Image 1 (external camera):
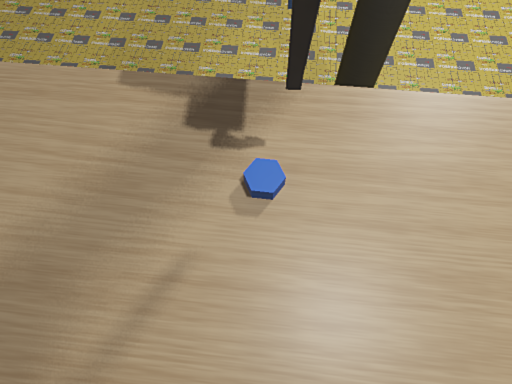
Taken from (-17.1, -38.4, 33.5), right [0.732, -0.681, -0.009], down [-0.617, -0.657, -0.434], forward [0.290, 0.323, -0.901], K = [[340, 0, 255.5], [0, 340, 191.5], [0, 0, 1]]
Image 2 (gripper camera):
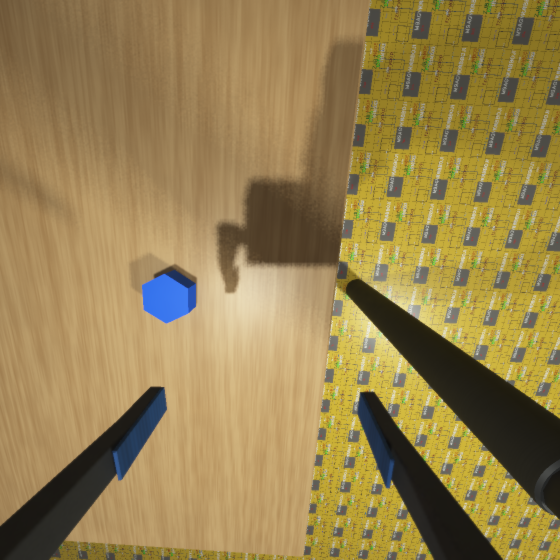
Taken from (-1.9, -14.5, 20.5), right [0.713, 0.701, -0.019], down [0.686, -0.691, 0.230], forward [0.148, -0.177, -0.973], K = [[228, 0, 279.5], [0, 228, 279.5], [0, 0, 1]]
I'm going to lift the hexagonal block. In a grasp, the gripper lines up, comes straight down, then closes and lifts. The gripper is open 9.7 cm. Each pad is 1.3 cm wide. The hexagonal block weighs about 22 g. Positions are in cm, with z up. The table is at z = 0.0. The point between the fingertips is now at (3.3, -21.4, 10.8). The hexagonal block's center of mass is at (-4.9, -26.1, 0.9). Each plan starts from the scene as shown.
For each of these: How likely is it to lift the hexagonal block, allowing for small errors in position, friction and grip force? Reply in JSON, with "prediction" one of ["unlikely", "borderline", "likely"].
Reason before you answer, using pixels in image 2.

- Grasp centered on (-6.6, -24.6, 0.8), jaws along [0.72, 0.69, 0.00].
Open fingertips: (112, 269) and (220, 271)
Their height above the table: 0.8 cm
Way in: clear.
The fingers overlap it by 1.0 cm from their tips.
They meet a corner or a slope.
That's too steep for friction to hold.
Answer: {"prediction": "unlikely"}

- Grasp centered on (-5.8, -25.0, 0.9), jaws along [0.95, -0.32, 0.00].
Open fingertips: (139, 231) and (198, 325)
Their height above the table: 0.9 cm
Way in: clear.
The fingers overlap it by 1.0 cm from their tips.
Width at the pads: 3.9 cm
Once gripped, the pads press on it head-on.
Weight: about 22 g
Center of mass: (170, 296), 0.8 cm horizontally from the middle of where it's gripped
The pads can hold that.
Answer: {"prediction": "likely"}

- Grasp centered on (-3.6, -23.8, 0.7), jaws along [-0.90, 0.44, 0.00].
Open fingertips: (175, 236) and (219, 333)
Their height above the table: 0.7 cm
Way in: clear.
The fingers overlap it by 1.1 cm from their tips.
They meet a corner or a slope.
That's too steep for friction to hold.
Answer: {"prediction": "unlikely"}

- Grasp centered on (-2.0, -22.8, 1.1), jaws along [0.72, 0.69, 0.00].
Open fingertips: (163, 291) and (271, 293)
Their height above the table: 1.1 cm
Way in: a finger hits the hexagonal block at (160, 300).
Answer: {"prediction": "unlikely"}

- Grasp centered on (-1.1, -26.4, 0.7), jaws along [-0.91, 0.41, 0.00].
Open fingertips: (177, 277) and (222, 366)
Their height above the table: 0.7 cm
Way in: a finger hits the hexagonal block at (173, 279).
Answer: {"prediction": "unlikely"}

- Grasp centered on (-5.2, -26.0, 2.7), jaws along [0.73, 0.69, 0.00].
Open fingertips: (99, 297) and (216, 300)
Their height above the table: 2.7 cm
Way in: clear.
Between the pads: nothing. They close 0.9 cm short of it.
Answer: {"prediction": "unlikely"}
